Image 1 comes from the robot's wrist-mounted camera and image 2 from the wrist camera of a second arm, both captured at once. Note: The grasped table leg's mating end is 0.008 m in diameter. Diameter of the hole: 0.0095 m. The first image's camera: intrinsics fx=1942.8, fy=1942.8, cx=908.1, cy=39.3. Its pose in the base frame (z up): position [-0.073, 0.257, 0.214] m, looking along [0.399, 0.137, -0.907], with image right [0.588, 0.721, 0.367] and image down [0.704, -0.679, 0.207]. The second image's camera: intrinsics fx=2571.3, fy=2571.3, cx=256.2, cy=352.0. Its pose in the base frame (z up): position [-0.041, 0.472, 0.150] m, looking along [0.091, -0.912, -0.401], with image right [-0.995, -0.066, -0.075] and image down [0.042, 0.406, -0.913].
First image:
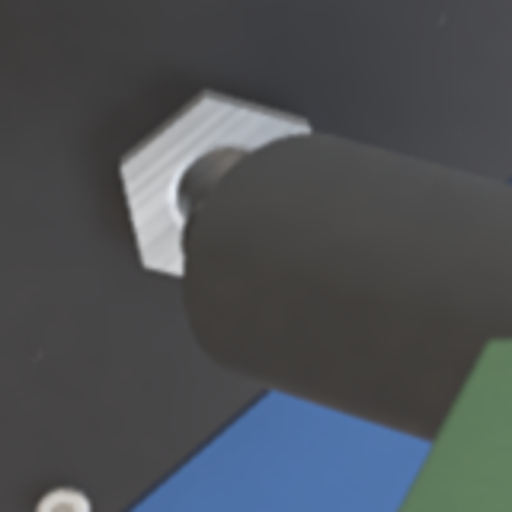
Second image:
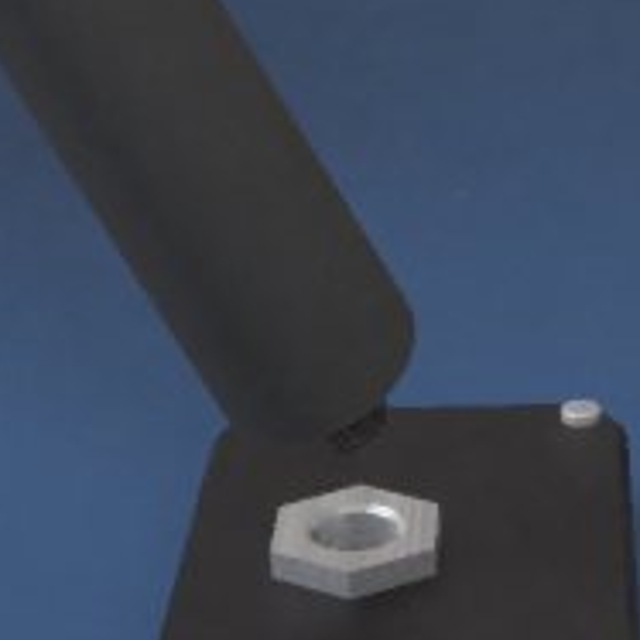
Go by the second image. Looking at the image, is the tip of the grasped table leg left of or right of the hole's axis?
Right
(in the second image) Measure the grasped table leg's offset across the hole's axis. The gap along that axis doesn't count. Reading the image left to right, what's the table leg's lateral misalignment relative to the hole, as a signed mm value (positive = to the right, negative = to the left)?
+1 mm
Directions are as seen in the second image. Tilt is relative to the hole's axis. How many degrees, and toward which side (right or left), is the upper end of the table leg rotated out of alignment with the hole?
19° to the left
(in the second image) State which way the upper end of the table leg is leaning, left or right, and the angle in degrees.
Left, 19 degrees
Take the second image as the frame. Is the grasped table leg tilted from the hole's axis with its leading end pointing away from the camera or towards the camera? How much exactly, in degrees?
Away, 24°
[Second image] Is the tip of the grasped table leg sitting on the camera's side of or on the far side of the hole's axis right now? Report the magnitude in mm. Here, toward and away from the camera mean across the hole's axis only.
Far side, 1 mm
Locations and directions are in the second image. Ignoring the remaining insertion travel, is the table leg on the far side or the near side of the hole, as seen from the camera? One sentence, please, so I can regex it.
It is on the far side.
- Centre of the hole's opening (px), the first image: (227, 196)
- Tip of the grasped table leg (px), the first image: (216, 234)
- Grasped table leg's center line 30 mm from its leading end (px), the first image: (425, 298)
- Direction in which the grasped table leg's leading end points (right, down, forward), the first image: [-0.79, -0.12, 0.60]
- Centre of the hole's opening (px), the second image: (355, 527)
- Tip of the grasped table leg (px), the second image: (358, 425)
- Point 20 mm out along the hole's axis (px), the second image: (344, 359)
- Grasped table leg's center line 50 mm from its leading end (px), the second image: (160, 112)
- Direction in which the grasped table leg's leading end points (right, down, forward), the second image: [0.40, 0.61, 0.69]
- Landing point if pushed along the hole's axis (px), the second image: (364, 521)
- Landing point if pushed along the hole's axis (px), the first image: (211, 198)
